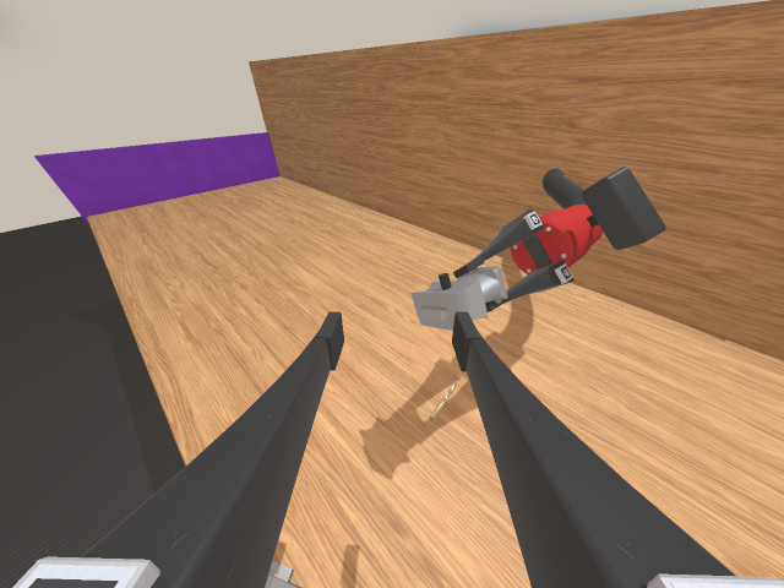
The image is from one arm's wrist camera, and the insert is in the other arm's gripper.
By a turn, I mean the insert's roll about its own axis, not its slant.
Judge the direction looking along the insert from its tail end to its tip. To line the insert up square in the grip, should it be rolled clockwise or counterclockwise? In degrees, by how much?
19° clockwise
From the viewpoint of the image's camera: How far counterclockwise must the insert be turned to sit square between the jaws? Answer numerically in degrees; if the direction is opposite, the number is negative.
19
